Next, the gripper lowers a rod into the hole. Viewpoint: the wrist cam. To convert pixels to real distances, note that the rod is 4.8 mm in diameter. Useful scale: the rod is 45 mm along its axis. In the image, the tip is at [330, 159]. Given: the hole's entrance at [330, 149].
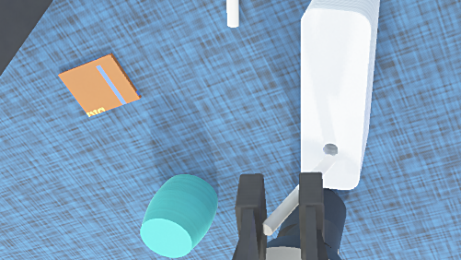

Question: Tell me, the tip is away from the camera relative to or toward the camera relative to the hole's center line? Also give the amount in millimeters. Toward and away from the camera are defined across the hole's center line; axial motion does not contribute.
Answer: Away, 3.0 mm
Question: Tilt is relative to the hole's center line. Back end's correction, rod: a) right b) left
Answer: a
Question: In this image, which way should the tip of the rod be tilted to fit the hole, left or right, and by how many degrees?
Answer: Left, 18 degrees
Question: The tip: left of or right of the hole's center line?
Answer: Right
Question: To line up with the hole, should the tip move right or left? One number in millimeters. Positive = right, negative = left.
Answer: -0.8
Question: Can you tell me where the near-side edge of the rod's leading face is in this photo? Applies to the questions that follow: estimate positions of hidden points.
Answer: [331, 155]
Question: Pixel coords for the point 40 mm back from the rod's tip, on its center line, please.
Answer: [274, 220]
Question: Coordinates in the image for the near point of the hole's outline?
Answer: [332, 144]
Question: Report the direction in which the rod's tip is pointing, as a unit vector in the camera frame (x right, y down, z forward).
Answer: [0.44, -0.51, 0.74]
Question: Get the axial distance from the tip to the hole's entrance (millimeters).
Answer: 2.2 mm
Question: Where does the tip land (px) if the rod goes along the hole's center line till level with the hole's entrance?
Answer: [331, 156]
